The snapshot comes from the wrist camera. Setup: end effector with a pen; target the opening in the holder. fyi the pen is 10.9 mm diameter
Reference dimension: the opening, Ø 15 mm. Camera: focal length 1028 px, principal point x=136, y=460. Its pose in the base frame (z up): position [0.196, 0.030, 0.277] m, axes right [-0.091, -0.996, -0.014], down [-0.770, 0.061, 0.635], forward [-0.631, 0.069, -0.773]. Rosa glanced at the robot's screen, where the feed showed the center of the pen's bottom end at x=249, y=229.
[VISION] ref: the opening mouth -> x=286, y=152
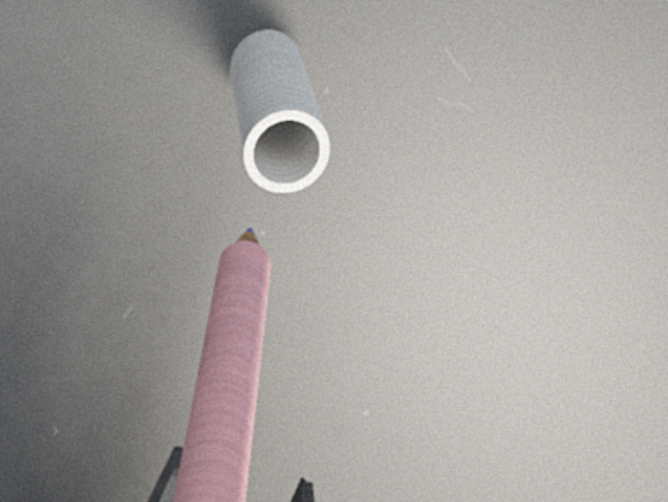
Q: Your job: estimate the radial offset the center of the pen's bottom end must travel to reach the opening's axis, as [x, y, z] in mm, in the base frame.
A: [12.5, -9.2, 0.0]
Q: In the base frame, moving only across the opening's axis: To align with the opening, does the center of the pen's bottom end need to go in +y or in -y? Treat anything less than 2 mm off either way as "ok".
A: -y
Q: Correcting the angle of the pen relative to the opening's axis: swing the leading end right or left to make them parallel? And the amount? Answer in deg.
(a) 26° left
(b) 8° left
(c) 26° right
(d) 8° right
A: b
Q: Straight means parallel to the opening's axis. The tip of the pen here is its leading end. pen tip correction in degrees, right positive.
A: -8
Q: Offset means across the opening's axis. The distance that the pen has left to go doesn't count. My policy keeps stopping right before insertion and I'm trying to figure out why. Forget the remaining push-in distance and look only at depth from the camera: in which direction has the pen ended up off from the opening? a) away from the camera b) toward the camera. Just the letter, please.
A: a
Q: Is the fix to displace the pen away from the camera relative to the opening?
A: No
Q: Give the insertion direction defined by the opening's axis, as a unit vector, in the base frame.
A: [0.00, 0.00, -1.00]
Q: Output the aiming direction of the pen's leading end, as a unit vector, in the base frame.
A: [-0.01, -0.14, -0.99]
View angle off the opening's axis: 24°
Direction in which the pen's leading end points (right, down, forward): [0.15, -0.63, 0.76]
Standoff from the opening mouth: 10.9 mm
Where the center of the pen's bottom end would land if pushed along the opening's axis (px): x=246, y=207
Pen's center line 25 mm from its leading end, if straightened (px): x=258, y=286
